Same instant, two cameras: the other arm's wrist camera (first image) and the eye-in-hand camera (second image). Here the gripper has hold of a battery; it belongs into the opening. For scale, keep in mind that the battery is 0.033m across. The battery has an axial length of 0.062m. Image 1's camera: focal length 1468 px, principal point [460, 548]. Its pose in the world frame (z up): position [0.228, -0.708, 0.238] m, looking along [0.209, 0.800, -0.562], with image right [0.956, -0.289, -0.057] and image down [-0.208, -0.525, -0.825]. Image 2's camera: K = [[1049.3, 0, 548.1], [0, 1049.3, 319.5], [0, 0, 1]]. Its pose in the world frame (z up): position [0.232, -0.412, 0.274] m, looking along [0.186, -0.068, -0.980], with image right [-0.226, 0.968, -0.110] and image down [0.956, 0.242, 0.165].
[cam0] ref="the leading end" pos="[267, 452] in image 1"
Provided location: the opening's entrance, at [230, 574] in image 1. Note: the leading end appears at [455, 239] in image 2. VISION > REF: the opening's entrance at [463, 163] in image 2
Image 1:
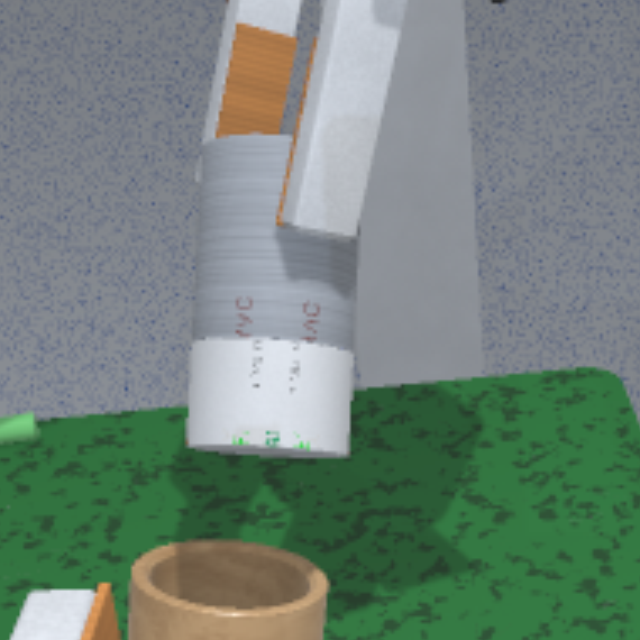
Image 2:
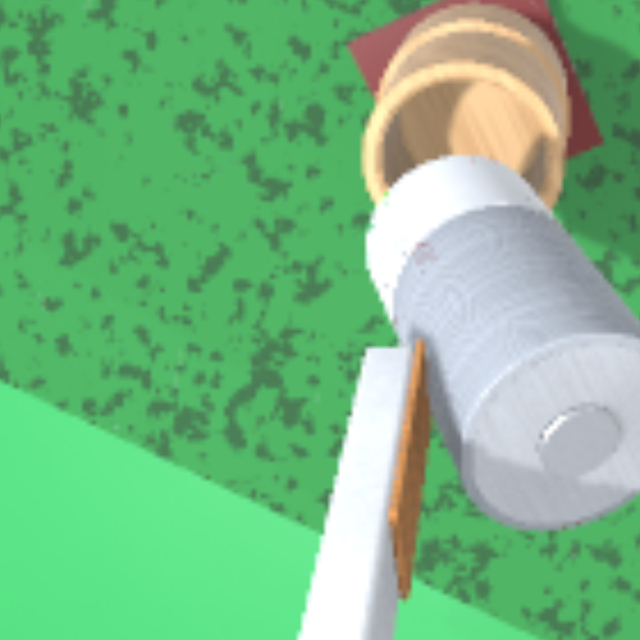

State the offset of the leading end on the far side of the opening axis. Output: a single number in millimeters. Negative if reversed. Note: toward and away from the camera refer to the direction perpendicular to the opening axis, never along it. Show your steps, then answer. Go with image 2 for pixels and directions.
Image 2: leading end at [455, 239], opening at [463, 163]
Image 1: leading end at [267, 452], opening at [230, 574]
Let g be the gap along the axis, d the offset away from image 2's camera, and s the offset to the right in image 2
s ≈ 1.4 mm
In image 2 it looks 13.6 mm out along the axis: 0.3 g + 0.95 d - 0.01 s = 13.6
In image 1 it looks 25.5 mm out along the axis: 0.93 g + 0.07 d + 0.37 s = 25.5
Solving: g = 26.4 mm, d = 6.0 mm
So: +6.0
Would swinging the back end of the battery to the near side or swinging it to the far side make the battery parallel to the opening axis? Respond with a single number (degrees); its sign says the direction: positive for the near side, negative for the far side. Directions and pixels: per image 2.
+2
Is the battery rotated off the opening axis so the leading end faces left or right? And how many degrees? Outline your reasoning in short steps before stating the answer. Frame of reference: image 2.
Leading end at [455, 239]
50 mm back along its center line: [549, 393]
If it were straight, that would be at [430, 370]
The difference has a component of 123.0 px right
At about 7.09 px/mm, that's 123.0 / 7.09 = 17.3 mm
Its back end leans asin(17.3 / 50) = 20° that way, so its leading end points left
So: 20° left
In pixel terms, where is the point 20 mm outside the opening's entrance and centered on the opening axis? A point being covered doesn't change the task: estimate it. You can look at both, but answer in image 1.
[237, 484]
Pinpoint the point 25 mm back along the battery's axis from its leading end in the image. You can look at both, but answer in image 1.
[273, 330]
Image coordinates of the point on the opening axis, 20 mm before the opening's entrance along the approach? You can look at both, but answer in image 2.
[456, 196]
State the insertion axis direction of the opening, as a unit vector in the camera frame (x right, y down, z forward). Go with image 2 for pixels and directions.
[-0.01, -0.43, 0.90]
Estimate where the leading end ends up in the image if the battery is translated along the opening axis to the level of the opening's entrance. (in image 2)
[464, 192]
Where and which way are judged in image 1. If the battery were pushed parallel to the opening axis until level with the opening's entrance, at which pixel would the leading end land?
[257, 572]
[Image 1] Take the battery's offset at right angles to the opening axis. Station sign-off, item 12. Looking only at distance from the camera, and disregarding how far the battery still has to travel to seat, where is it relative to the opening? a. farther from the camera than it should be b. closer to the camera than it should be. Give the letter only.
a
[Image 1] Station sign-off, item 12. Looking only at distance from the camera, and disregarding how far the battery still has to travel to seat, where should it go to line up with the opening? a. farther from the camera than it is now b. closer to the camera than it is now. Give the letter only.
b
